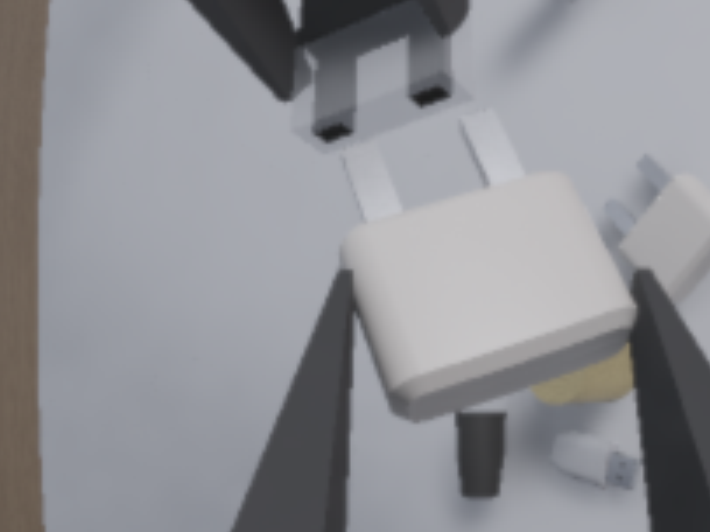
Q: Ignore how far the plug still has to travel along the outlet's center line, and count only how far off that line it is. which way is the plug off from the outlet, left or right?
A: right
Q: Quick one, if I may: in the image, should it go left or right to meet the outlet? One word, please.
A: left
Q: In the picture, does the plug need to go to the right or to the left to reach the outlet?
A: It needs to go to the left.
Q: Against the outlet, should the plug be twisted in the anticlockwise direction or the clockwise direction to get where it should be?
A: anticlockwise
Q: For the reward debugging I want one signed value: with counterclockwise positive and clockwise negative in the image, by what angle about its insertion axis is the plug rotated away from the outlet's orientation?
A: -34°
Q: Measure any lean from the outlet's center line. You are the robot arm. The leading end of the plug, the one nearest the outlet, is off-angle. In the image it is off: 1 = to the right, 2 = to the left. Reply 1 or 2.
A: 2
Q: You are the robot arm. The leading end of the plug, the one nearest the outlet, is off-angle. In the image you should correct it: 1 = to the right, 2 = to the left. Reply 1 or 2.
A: 1
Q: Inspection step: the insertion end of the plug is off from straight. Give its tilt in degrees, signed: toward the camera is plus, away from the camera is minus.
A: -5°
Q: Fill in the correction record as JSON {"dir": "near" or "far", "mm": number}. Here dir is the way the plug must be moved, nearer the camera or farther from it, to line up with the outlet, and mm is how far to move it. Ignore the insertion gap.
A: {"dir": "far", "mm": 5}
